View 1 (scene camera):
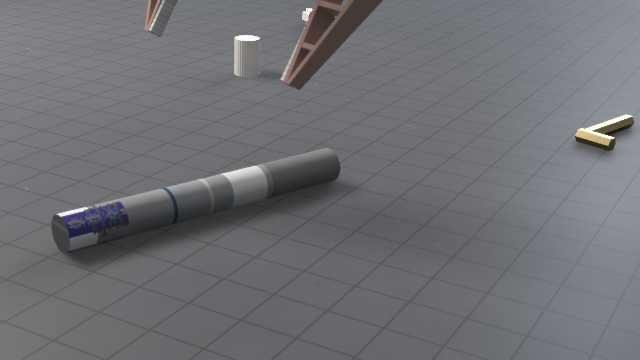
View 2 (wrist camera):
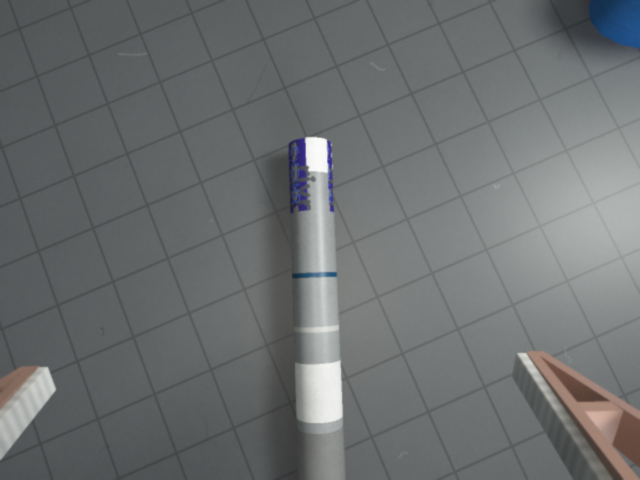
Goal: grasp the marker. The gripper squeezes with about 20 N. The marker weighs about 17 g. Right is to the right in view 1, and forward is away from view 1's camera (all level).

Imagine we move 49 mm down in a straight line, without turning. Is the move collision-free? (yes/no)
yes
